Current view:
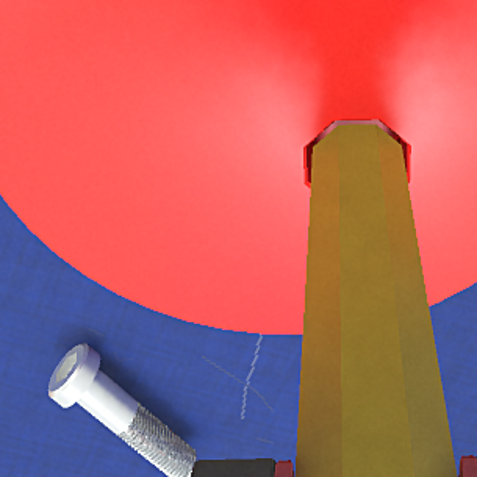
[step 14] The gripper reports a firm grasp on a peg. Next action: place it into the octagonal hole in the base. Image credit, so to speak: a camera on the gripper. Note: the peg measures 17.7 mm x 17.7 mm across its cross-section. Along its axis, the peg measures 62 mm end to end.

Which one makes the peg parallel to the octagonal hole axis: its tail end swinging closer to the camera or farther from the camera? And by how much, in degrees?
0 deg
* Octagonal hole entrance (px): [357, 165]
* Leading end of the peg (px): [357, 161]
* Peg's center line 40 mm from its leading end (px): [369, 385]
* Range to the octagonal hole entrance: 12.1 cm
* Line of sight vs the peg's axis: 42 deg
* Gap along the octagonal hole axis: 0.2 mm
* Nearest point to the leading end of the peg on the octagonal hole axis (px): [357, 165]
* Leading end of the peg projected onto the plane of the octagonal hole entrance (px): [357, 161]
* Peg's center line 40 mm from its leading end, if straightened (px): [369, 384]
